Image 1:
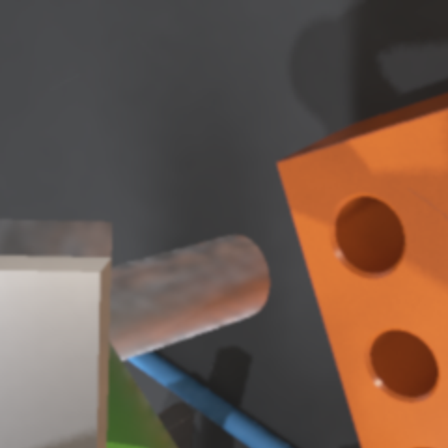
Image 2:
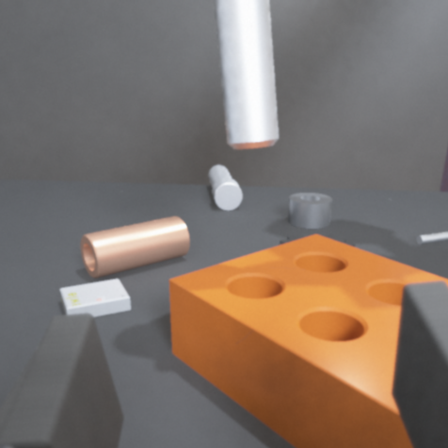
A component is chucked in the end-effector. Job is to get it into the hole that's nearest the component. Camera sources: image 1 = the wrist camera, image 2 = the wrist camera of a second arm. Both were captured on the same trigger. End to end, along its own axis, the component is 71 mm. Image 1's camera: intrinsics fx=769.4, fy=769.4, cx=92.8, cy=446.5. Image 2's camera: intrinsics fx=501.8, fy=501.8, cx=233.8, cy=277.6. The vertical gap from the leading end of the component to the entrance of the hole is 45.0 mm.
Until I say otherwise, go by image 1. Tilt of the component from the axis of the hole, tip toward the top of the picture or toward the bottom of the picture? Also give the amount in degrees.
9° down
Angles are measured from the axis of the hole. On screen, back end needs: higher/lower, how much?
Lower, 9°
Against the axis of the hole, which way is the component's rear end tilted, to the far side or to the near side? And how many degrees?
3° to the near side
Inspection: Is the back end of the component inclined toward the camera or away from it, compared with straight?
The back end is inclined 3° toward the camera.
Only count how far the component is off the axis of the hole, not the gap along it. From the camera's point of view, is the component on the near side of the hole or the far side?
The near side.
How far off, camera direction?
7.5 mm too close to the camera.
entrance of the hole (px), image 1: [366, 237]
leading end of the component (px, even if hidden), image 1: [245, 274]
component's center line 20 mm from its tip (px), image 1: [171, 296]
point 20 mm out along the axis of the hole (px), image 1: [313, 269]
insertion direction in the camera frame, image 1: [0.75, -0.49, 0.44]
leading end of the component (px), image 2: [253, 147]
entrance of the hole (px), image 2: [255, 285]
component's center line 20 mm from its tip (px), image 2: [248, 81]
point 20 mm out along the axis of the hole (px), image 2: [256, 230]
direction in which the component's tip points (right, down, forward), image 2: [0.10, 0.95, 0.28]
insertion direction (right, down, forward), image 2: [-0.01, 0.91, 0.41]
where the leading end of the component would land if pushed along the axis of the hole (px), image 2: [250, 273]
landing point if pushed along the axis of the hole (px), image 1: [375, 198]
